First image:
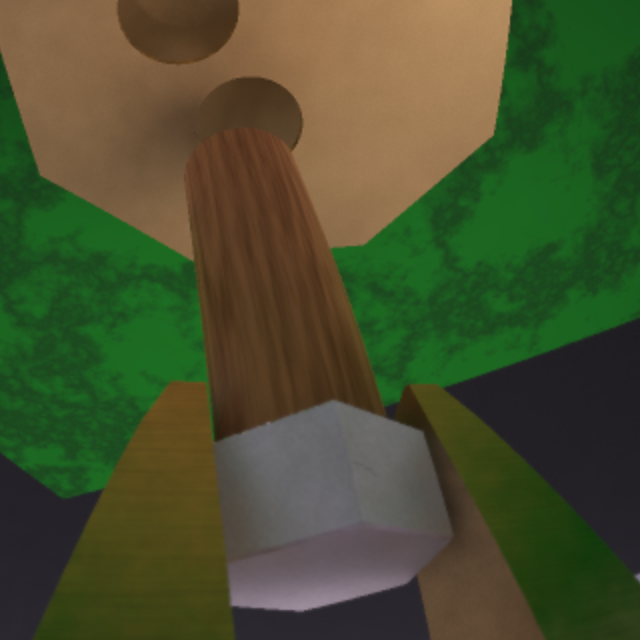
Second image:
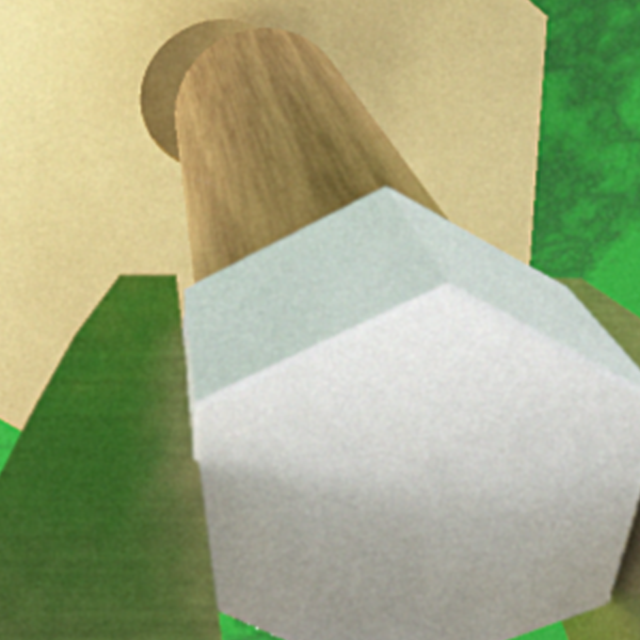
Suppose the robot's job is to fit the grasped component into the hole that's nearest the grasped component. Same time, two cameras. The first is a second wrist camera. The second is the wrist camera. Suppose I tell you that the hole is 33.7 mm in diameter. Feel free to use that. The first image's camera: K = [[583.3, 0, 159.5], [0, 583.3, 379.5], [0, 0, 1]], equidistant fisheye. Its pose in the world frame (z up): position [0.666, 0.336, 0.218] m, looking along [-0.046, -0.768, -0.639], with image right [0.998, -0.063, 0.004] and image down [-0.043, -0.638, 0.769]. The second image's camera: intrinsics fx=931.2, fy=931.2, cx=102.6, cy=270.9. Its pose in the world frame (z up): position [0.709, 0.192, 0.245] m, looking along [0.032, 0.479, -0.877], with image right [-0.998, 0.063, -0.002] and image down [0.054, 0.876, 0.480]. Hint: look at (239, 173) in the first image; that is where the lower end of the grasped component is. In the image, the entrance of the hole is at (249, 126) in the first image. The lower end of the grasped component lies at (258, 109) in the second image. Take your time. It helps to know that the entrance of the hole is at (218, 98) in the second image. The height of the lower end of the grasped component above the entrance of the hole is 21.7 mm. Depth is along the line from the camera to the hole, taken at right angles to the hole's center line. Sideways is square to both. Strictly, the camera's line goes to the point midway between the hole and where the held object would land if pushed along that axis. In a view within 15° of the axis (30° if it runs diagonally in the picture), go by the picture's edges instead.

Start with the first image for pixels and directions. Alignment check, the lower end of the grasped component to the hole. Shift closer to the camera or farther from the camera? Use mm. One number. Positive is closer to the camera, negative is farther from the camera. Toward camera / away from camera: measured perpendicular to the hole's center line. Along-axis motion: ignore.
3.1
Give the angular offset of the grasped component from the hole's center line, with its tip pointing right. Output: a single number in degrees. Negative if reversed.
-1
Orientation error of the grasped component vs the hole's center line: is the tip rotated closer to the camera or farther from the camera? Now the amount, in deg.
2° closer
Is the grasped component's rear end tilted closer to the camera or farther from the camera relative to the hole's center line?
farther
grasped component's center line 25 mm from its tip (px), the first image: (253, 225)
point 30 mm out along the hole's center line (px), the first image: (263, 173)
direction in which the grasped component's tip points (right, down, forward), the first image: [-0.04, -0.79, 0.61]
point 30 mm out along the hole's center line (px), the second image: (235, 148)
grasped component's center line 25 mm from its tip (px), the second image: (275, 153)
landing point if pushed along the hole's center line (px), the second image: (243, 75)
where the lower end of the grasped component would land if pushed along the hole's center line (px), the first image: (232, 139)
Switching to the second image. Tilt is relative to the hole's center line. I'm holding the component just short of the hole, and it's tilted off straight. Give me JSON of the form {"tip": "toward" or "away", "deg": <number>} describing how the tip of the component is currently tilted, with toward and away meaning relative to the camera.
{"tip": "away", "deg": 3}
